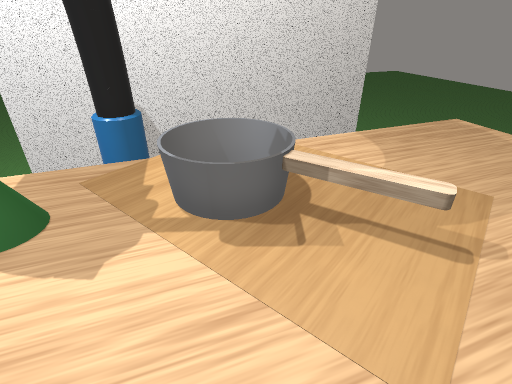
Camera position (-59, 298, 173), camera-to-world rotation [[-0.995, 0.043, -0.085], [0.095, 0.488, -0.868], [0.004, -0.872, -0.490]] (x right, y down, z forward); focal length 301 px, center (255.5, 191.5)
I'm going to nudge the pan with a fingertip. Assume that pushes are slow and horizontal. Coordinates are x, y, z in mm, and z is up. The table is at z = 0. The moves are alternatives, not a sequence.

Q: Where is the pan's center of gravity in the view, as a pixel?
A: (235, 171)

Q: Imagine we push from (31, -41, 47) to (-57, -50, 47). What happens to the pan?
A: It slides, and turns clockwise by about 20° (seen from above).

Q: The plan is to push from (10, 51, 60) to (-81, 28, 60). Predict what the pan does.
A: It slides, and turns counterclockwise by about 30° (seen from above).

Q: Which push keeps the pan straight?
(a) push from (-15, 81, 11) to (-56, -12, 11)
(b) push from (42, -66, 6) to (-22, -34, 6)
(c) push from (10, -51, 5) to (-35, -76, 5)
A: (b)
